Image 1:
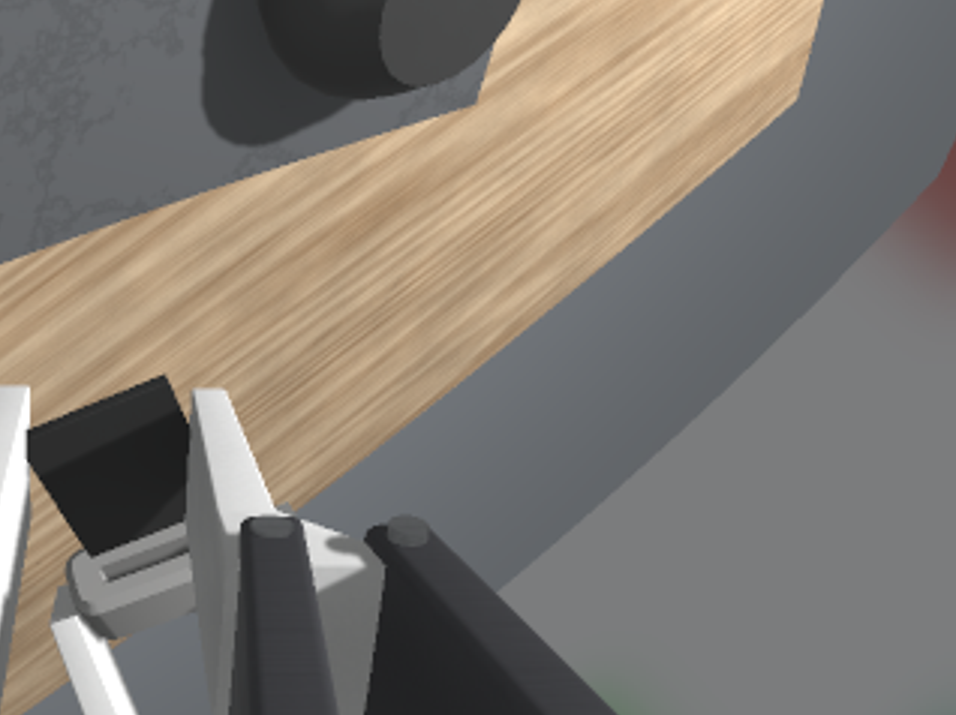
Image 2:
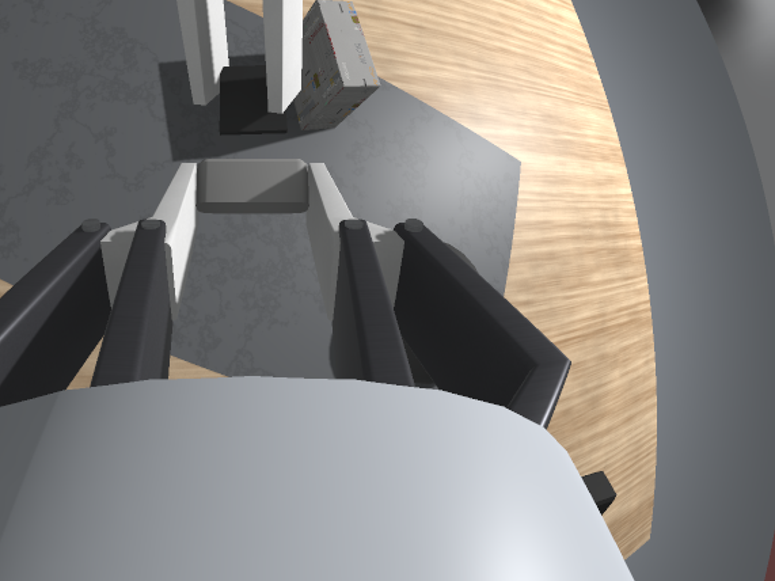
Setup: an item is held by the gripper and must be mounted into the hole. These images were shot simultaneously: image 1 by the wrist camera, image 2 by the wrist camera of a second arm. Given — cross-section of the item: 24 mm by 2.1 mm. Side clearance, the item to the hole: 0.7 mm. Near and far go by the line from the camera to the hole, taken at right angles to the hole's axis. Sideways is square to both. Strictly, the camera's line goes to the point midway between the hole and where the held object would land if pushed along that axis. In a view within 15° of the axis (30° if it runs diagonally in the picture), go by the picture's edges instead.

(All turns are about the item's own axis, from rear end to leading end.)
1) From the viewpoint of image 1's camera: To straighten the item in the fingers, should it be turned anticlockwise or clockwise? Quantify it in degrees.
13° clockwise
